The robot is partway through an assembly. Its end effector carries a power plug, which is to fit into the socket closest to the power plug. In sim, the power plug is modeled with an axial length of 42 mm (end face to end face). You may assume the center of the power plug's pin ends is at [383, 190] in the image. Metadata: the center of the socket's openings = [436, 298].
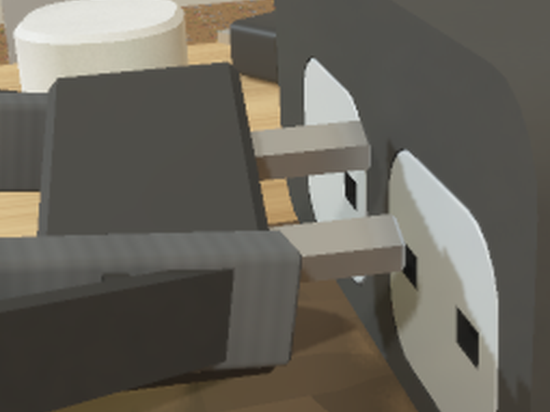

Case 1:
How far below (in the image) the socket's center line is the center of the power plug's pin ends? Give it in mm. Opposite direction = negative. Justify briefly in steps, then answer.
Leading end at [383, 190], socket at [436, 298]
Gap along the axis ≈ 4.3 mm
Pushed straight in, it lands at [414, 186]
Its miss has a component of 114.1 px toward the top of the picture
Scale that way ≈ 7.76 px/mm
Offset = 114.1 / 7.76 = 14.7 mm
Answer: -14.7
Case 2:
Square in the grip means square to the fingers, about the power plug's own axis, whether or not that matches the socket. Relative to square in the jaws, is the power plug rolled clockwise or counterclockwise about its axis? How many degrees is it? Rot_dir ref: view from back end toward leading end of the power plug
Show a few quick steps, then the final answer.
Across its leading end, its midline runs from [383, 202] to [383, 177]
Square in the fingers, that would run from [383, 204] to [382, 175]
So it's rolled about 14° clockwise
Answer: Clockwise, 14 degrees
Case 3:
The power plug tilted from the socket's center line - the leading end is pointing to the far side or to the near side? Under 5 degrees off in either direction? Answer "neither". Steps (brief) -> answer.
If it were straight, the power plug would be seen about 74° from end-on
It's seen about 81° from end-on
Its back end leans 81 - 74 = 7° to the far side, so its leading end points to the near side
Answer: Near side
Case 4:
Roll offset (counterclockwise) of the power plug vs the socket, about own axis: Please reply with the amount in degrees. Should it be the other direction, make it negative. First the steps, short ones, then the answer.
Across its leading end, its midline runs from [383, 202] to [383, 177]
Matched to the socket, that would run from [383, 204] to [382, 175]
So it's rolled about 14° clockwise
Answer: -14
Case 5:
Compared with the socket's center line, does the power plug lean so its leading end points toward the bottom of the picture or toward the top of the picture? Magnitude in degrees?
Down, 1 degree
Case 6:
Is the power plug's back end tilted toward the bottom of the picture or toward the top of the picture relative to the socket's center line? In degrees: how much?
Up, 1 degree
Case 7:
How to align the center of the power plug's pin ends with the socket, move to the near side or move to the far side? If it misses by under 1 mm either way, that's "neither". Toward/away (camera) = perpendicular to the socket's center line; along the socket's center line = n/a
Near side
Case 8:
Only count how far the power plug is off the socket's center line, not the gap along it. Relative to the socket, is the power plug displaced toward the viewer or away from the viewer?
Away from the viewer
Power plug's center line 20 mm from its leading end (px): [229, 207]
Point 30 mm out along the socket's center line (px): [203, 333]
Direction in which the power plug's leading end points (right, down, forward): [0.99, -0.11, 0.10]
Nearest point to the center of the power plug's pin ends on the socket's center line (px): [404, 303]
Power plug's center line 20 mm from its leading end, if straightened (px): [230, 209]
